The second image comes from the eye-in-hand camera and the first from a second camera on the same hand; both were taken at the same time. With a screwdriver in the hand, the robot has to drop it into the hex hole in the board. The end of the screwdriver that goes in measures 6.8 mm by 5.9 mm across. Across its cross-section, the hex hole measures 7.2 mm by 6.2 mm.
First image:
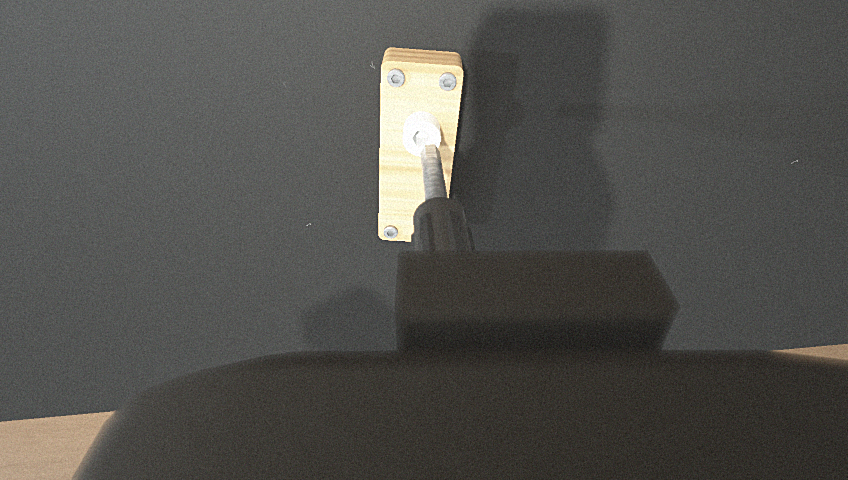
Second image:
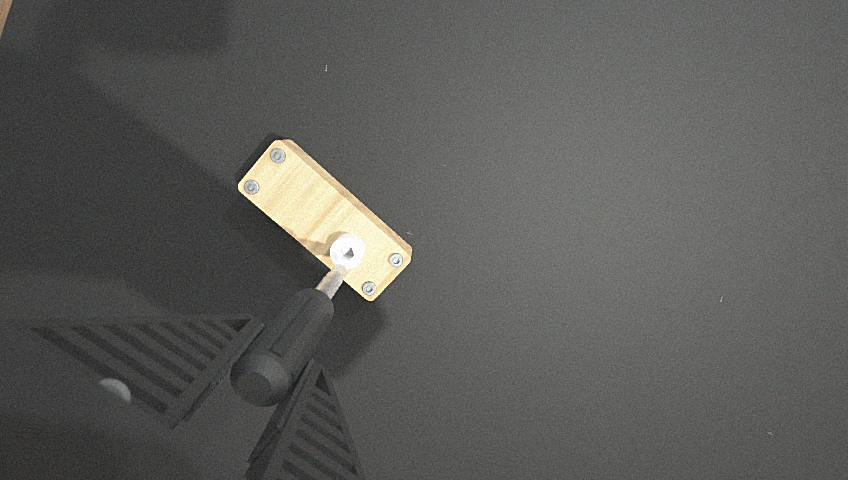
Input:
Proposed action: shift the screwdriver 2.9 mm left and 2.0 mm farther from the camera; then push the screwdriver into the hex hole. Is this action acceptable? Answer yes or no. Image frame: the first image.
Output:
No. Swing the screwdriver's tail end 4 degrees left, pivoting on its tip. Twist it 4 degrees clockwise, as seen from its tail end. Then make that move, and guide it straight in.
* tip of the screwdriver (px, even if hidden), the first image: (429, 151)
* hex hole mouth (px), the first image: (421, 139)
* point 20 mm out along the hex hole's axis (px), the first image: (420, 165)
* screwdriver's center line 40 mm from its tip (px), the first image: (439, 221)
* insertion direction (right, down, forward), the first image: [0.01, -0.61, 0.79]
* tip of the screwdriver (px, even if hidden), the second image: (340, 270)
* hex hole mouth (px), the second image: (346, 253)
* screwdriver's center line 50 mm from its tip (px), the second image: (301, 323)
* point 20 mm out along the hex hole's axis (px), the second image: (337, 266)
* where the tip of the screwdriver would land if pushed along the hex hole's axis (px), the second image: (345, 261)
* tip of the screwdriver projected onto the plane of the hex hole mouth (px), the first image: (429, 134)
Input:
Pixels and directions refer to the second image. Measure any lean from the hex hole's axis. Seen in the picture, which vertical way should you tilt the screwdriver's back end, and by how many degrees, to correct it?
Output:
Up, 2°
